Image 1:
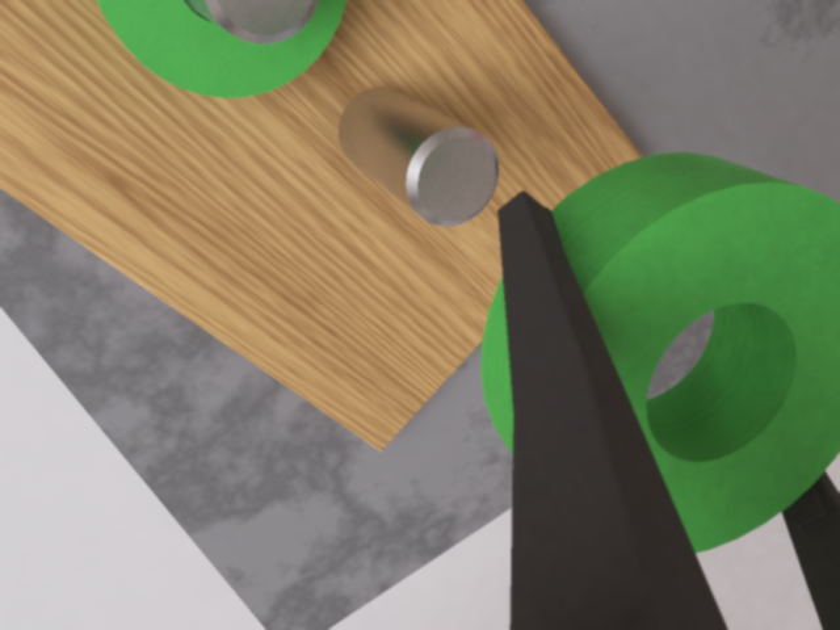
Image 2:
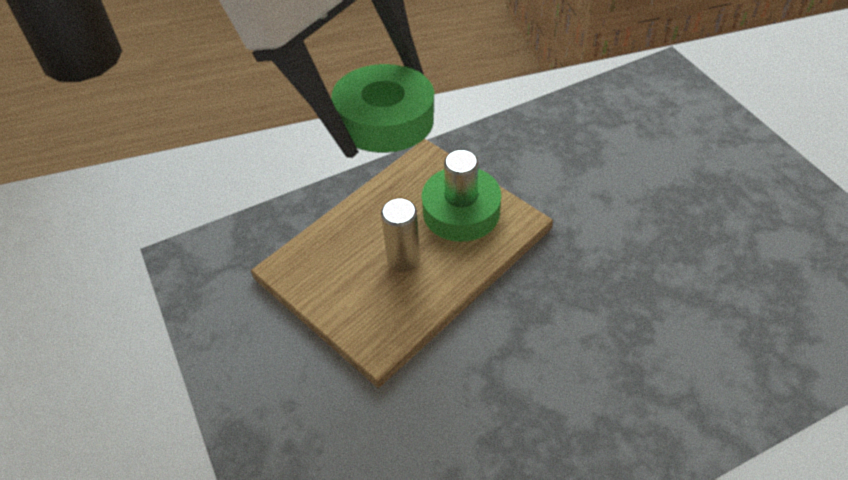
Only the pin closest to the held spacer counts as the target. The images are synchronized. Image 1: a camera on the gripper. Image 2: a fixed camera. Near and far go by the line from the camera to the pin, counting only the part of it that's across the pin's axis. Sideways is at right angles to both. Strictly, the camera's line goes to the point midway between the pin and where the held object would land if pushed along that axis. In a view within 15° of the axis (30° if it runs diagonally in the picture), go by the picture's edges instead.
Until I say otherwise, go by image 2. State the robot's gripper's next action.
Tilt the held spacer's tail end 3° left and 4° to the near side, pivoting on its leading end. Move the held spacer 3 mm right and 3 mm to the near side. Then guide it straight on.
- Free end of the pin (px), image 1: (457, 180)
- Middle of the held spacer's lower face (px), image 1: (647, 332)
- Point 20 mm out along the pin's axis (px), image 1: (495, 204)
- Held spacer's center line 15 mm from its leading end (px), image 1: (703, 371)
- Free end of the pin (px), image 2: (398, 210)
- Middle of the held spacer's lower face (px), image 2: (384, 120)
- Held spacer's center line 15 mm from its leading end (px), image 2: (383, 100)
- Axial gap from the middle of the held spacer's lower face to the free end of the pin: 79 mm
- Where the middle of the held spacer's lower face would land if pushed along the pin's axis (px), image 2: (393, 208)
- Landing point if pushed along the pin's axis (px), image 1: (447, 194)
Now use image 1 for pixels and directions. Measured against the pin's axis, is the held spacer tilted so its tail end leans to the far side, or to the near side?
Near side
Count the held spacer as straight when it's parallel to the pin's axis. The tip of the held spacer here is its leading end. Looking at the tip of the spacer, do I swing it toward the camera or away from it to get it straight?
Toward
